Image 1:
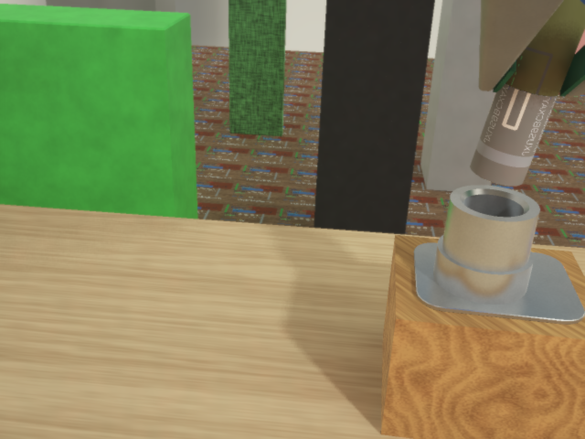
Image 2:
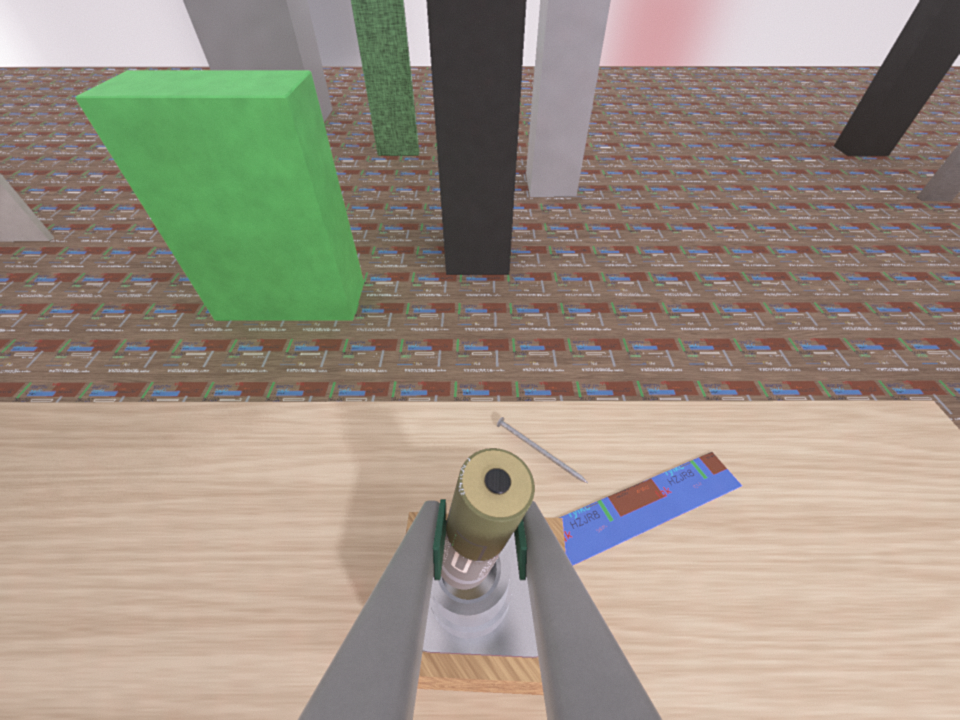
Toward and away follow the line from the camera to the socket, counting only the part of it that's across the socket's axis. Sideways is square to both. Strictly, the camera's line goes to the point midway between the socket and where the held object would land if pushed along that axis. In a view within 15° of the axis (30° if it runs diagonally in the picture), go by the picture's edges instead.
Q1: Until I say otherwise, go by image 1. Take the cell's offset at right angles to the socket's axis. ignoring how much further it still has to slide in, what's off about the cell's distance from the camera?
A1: it's too close
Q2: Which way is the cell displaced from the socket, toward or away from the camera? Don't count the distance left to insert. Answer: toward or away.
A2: toward
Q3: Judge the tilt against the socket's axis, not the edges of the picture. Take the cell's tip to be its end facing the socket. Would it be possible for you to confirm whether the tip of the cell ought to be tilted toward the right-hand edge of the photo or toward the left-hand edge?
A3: It ought to be tilted toward the right-hand edge.
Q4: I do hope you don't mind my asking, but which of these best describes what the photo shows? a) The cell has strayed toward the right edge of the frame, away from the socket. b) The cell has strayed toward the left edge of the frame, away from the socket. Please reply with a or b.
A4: b
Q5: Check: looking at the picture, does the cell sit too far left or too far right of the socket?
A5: Too far left
